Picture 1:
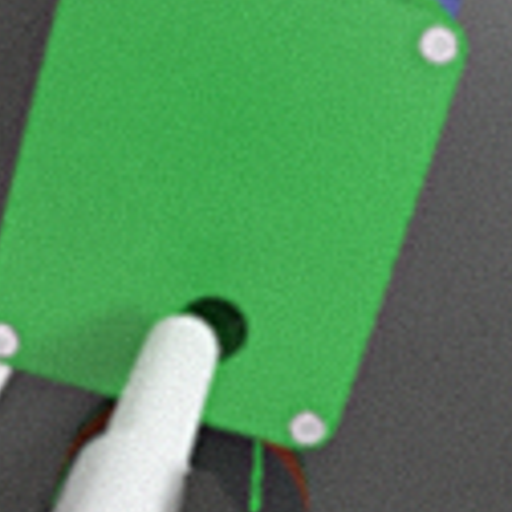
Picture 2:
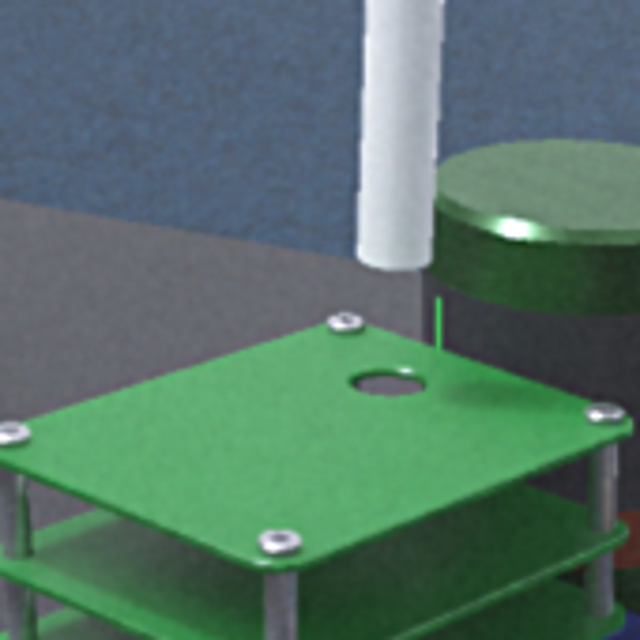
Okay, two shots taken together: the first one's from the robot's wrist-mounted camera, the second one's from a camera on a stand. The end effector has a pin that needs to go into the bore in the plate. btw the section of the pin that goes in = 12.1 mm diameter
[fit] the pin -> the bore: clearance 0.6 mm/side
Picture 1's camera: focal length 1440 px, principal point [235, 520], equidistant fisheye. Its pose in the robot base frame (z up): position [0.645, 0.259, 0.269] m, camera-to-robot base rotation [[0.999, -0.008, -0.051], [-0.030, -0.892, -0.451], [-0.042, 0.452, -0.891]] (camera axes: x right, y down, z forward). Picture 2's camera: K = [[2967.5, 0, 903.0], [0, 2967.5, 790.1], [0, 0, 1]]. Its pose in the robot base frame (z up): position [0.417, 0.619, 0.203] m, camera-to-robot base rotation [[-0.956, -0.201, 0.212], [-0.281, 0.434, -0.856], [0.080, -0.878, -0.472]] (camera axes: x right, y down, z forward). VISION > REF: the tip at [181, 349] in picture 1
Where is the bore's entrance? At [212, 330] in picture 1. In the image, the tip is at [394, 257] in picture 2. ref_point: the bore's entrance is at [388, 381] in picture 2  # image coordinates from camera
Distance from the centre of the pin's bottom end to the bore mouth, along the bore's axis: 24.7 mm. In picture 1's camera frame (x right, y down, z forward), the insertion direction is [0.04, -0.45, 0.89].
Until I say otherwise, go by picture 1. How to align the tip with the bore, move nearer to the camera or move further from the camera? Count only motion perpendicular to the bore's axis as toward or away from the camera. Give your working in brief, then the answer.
Picture 1: tip at [181, 349], bore at [212, 330]
Picture 2: tip at [394, 257], bore at [388, 381]
Let g be the gap along the axis, d the offset away from picture 1's camera, and s the offset to the right in picture 1
s ≈ -4.7 mm
In picture 1 it looks 4.1 mm out along the axis: 0.34 g + 0.94 d + 0.02 s = 4.1
In picture 2 it looks 20.8 mm out along the axis: 0.93 g + 0.28 d + 0.22 s = 20.8
Solving: g = 24.8 mm, d = -4.5 mm
Final answer: further
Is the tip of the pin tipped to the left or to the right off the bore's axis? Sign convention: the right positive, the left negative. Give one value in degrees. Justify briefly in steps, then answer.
Tip at [181, 349]
50 mm back along its center line: [137, 472]
If it were straight, that would be at [153, 473]
The difference has a component of 16.6 px to the left
At about 7.2 px/mm, that's 16.6 / 7.2 = 2.3 mm
Its rear end leans asin(2.3 / 50) = 3° that way, so its tip points to the right
Final answer: 3
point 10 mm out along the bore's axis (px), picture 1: [208, 348]
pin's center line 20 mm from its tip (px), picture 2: [399, 142]
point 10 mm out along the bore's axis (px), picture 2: [388, 327]
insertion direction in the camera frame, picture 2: [-0.08, 0.88, 0.47]
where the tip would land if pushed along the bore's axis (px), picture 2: [394, 394]
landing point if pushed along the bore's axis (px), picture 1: [191, 304]
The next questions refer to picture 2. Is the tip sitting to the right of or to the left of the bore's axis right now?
right
